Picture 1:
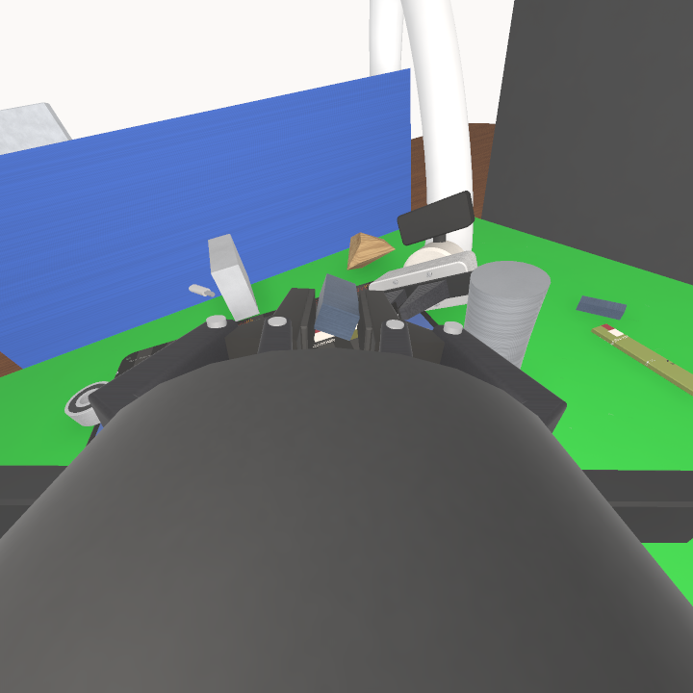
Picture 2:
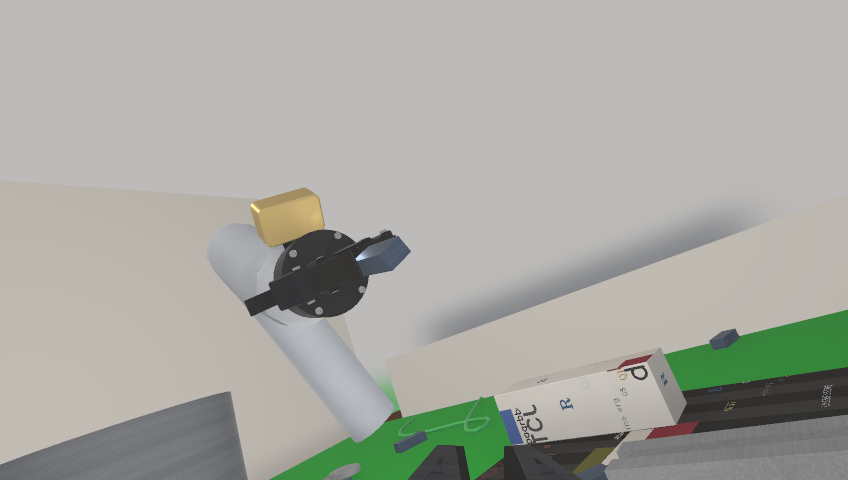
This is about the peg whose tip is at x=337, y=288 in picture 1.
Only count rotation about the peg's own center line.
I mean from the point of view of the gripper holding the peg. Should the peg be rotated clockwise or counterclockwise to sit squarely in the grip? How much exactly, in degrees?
counterclockwise, 19°
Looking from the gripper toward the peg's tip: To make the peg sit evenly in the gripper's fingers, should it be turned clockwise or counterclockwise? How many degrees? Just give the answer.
counterclockwise, 19°
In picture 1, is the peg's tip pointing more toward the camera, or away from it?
away
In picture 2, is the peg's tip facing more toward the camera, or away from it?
toward
